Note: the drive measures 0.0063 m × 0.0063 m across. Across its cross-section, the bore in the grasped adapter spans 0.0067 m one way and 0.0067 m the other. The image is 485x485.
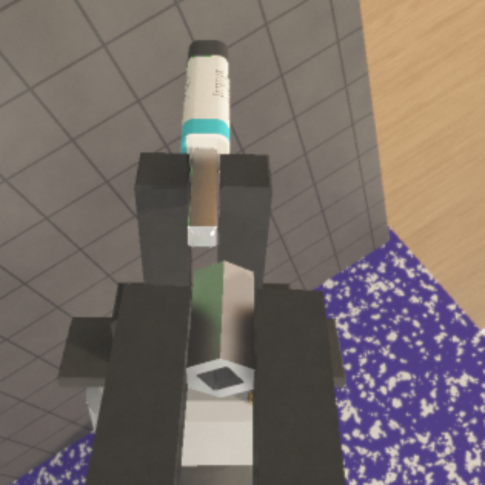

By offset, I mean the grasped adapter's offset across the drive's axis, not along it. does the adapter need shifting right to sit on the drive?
no
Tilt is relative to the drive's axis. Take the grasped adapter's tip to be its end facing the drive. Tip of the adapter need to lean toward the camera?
No
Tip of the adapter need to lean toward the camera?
No
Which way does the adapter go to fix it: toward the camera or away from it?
Toward the camera, 2.0 mm.
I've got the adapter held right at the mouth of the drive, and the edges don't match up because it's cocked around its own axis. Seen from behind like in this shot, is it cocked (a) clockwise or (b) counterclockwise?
b
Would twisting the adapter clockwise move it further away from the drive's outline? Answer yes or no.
No
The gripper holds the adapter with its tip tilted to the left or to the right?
The tip is tilted to the right.
